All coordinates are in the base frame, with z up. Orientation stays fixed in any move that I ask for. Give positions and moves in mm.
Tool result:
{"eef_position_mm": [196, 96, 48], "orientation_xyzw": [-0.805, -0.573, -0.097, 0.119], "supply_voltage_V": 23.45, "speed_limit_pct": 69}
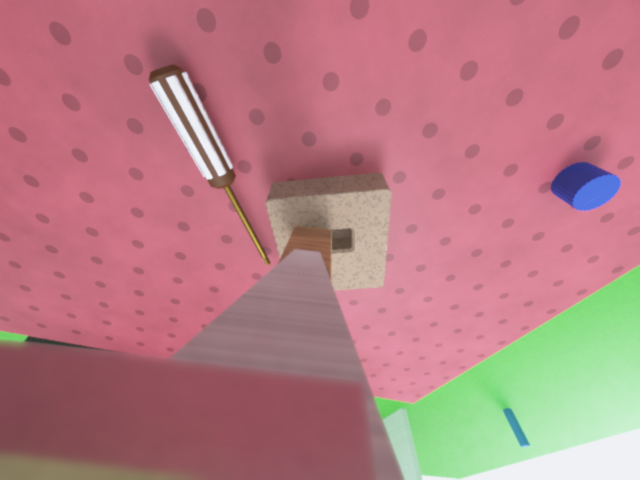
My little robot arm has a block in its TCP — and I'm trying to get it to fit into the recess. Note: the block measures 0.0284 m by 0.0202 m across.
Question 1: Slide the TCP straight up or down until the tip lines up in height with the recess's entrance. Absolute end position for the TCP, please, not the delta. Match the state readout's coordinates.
[196, 96, 43]
